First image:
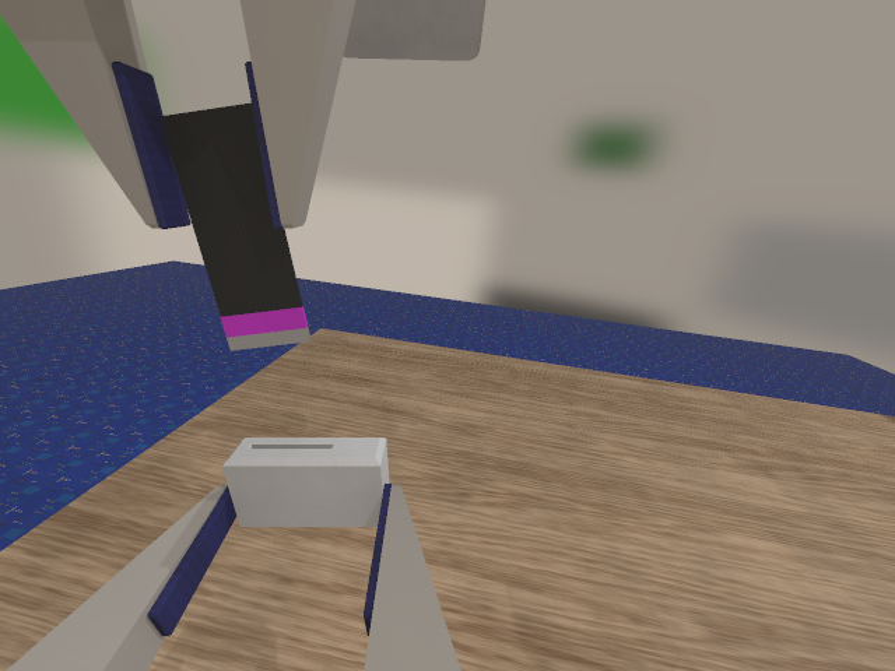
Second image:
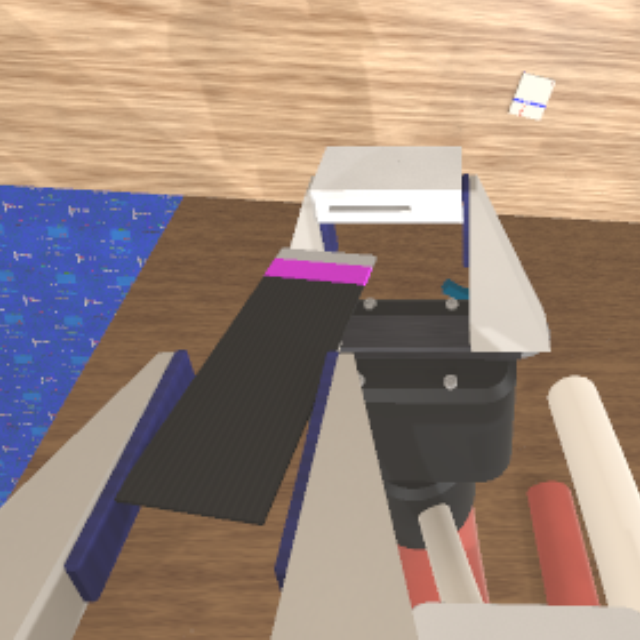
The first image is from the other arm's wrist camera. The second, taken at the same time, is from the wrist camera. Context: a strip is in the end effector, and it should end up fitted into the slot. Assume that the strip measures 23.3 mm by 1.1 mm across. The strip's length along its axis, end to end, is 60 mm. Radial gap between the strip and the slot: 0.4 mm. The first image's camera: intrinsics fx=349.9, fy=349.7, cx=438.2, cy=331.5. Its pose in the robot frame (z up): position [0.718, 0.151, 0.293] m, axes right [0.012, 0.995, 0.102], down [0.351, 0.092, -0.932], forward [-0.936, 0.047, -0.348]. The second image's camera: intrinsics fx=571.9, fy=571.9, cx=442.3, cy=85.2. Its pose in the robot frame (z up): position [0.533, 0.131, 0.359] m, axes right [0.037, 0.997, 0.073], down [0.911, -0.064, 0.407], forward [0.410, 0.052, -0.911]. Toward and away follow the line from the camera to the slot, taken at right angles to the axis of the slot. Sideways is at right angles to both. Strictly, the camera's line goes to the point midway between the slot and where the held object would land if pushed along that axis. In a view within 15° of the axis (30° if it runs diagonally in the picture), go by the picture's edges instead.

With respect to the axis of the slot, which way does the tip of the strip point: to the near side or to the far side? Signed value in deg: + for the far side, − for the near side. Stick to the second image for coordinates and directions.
4
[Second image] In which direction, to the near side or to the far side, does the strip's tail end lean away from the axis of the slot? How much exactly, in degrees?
4 degrees to the near side
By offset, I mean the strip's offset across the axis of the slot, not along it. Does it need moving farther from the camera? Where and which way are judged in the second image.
Yes.
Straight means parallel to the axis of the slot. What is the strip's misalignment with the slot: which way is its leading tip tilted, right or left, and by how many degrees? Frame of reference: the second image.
Right, 9 degrees
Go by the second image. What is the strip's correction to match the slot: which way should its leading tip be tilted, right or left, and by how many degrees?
Left, 9 degrees
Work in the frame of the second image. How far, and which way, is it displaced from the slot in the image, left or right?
7.1 mm left
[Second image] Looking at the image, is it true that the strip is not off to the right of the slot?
Yes
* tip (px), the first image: (271, 345)
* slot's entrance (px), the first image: (291, 446)
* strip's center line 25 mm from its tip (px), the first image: (246, 257)
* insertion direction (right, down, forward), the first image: [0.00, 0.93, 0.38]
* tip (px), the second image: (328, 253)
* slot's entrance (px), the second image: (368, 209)
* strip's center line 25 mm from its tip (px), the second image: (285, 330)
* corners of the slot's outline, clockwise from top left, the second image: (327, 206), (409, 206), (410, 211), (327, 211)
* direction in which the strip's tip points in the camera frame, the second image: [0.15, -0.34, 0.93]
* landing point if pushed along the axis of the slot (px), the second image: (349, 183)
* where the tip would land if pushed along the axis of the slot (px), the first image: (287, 426)
